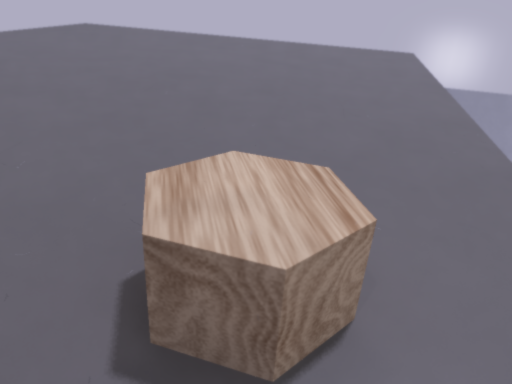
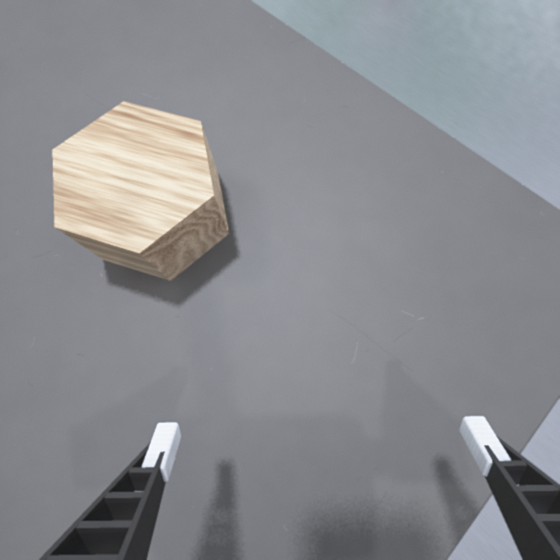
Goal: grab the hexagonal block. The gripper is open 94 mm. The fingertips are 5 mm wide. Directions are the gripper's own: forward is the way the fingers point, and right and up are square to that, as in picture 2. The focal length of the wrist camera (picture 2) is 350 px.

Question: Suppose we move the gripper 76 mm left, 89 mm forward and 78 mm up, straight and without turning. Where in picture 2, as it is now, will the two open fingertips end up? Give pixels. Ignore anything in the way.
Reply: [35, 154] and [239, 147]

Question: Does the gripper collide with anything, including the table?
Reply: No.

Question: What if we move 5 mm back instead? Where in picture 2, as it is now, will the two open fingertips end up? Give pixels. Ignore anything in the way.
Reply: [176, 442] and [467, 437]

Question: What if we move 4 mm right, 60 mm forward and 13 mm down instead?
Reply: [221, 346] and [408, 341]

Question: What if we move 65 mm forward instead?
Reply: [213, 318] and [401, 314]

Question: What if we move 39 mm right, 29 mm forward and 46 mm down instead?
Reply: [294, 440] and [496, 436]
